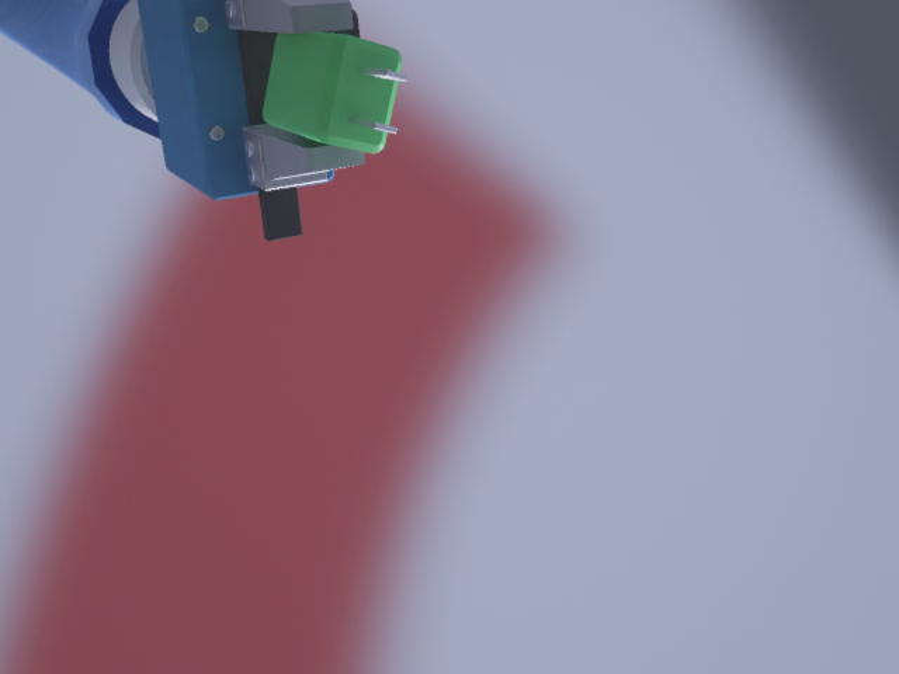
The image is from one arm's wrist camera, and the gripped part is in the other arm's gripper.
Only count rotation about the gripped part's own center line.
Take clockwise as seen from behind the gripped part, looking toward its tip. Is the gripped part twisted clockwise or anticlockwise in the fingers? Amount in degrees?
18.6° anticlockwise
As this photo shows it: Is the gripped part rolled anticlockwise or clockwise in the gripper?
Clockwise
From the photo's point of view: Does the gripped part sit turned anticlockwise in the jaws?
No
